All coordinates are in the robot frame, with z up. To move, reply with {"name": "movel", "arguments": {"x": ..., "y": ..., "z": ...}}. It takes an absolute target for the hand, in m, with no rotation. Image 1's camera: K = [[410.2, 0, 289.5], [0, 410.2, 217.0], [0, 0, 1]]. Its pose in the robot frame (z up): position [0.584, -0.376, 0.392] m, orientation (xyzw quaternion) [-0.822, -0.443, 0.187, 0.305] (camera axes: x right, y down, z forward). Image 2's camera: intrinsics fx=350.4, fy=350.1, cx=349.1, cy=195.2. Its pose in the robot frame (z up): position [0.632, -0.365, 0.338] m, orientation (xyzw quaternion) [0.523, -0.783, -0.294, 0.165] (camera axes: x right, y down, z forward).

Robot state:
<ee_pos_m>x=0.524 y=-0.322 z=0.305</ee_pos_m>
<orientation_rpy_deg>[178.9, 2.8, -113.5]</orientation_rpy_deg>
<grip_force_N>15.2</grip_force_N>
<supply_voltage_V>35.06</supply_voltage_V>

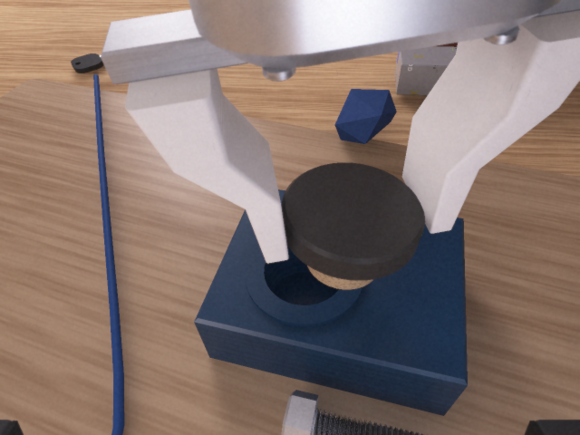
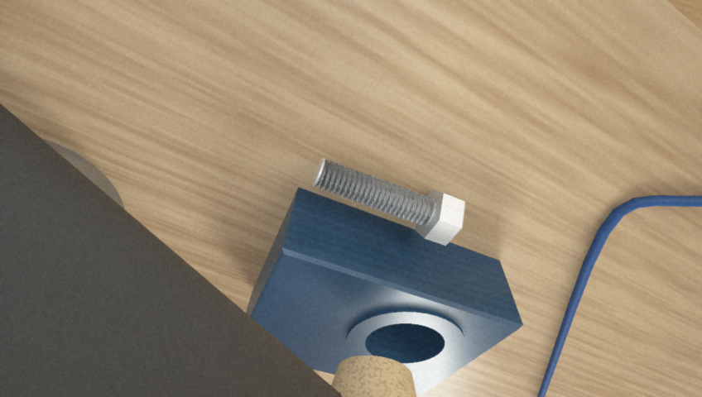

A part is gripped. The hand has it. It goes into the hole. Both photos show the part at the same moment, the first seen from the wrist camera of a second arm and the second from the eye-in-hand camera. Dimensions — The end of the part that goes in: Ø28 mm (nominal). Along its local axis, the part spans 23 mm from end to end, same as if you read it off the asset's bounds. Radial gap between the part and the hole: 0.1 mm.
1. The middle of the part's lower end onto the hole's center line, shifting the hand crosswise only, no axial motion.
{"name": "movel", "arguments": {"x": 0.513, "y": -0.329, "z": 0.305}}
